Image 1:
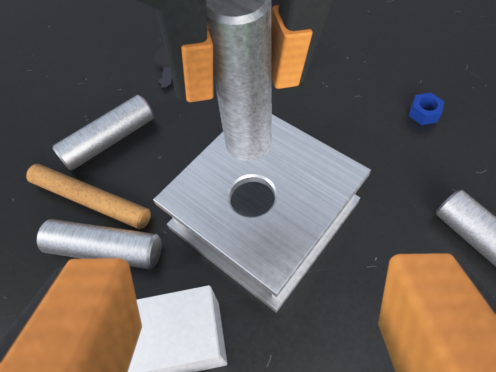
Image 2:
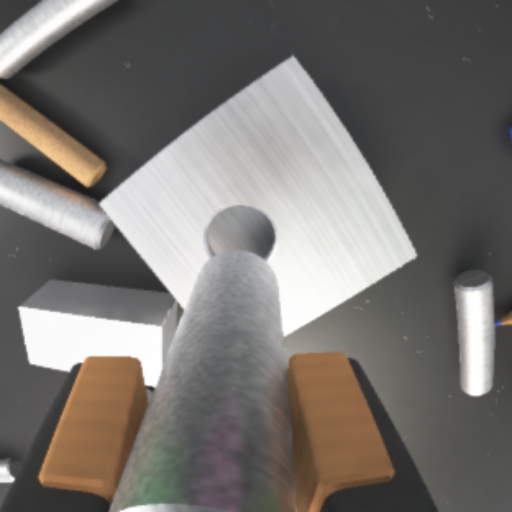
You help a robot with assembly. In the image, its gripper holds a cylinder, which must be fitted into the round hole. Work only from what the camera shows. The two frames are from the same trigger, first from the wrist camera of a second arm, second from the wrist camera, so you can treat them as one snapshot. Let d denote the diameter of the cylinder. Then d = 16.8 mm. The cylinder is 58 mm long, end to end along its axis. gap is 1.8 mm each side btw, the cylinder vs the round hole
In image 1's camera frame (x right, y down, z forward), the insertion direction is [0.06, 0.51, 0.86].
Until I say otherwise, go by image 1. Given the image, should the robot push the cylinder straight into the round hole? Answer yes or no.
Yes. It's lined up and straight, so slide it straight in.
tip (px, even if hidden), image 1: (248,143)
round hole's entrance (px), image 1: (252,195)
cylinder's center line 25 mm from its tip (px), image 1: (244,95)
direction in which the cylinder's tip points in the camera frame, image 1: [0.05, 0.51, 0.86]
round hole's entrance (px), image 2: (240,239)
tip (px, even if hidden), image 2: (237,287)
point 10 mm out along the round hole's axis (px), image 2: (239,250)
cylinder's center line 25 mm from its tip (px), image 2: (228,356)
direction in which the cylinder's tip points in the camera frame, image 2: [0.13, -0.41, 0.91]
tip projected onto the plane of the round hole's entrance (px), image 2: (243,236)
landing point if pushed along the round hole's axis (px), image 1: (253,192)
